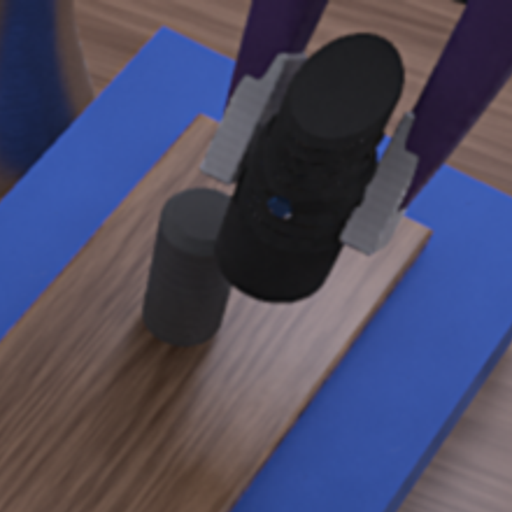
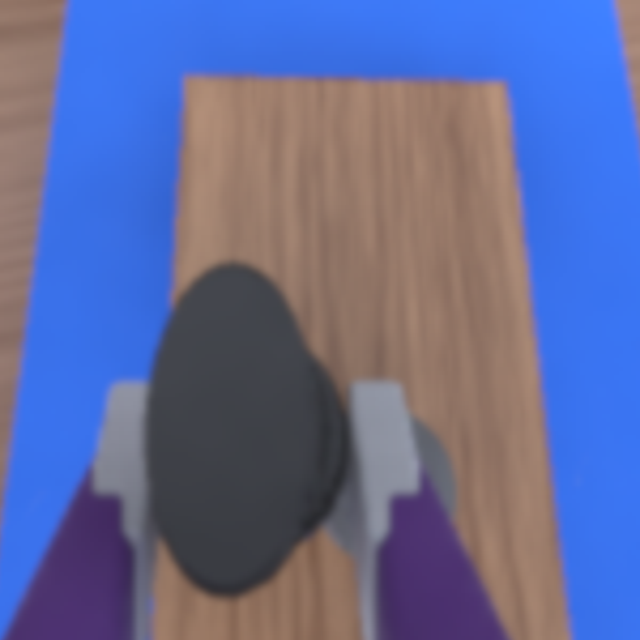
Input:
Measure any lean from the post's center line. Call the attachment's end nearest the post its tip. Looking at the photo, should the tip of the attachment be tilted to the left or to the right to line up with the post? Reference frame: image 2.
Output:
To the left.
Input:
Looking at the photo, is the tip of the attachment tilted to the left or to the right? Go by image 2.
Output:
To the right.
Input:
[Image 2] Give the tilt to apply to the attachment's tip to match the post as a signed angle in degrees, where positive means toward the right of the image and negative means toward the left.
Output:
-5°
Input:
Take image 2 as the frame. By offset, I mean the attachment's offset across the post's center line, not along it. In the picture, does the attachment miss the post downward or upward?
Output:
It misses upward in the picture.
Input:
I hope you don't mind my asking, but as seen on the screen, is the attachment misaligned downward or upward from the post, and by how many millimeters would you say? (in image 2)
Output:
Upward, 4.0 mm
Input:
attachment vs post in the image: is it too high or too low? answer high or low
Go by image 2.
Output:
high
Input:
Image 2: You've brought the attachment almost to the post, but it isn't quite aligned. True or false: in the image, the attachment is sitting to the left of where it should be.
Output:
True
